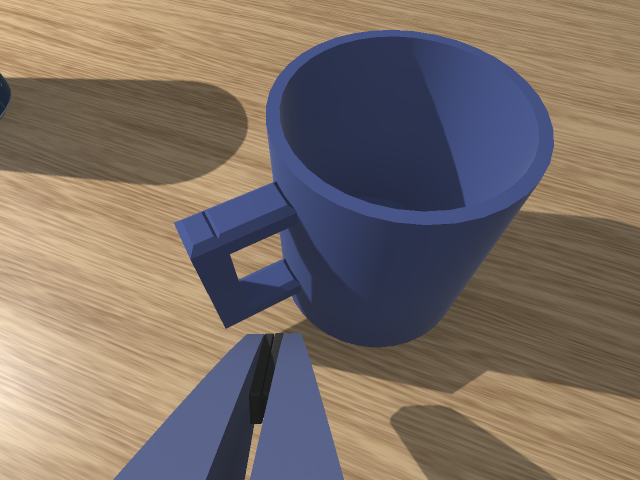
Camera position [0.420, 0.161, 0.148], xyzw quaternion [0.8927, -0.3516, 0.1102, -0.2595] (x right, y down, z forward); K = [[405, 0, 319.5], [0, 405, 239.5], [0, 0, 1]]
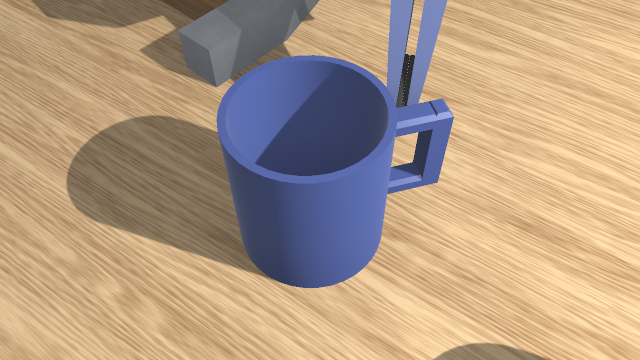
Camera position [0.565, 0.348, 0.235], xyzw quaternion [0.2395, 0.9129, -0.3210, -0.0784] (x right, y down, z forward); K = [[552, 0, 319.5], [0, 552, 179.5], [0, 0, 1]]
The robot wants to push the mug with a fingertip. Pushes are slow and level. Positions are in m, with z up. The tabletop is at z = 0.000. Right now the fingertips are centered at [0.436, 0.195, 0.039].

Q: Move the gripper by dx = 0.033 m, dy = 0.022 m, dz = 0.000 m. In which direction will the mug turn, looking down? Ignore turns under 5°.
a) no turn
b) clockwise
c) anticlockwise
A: b

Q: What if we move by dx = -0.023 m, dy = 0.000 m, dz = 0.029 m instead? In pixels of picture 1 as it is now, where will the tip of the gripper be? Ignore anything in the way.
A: [171, 374]

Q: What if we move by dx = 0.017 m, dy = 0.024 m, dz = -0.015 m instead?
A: [271, 275]

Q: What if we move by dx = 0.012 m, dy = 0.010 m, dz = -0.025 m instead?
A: [288, 323]
